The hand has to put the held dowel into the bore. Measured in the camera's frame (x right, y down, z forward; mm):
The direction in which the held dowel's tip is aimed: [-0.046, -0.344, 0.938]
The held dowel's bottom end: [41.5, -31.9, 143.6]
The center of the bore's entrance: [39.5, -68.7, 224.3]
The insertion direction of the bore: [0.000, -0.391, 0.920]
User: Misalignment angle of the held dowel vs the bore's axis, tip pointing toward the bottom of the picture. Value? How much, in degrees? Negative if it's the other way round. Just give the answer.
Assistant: 3
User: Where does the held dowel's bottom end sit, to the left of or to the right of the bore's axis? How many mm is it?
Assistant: right, 2.1 mm
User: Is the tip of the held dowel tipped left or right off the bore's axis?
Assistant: left
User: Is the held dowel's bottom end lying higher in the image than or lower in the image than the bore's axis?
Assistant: lower
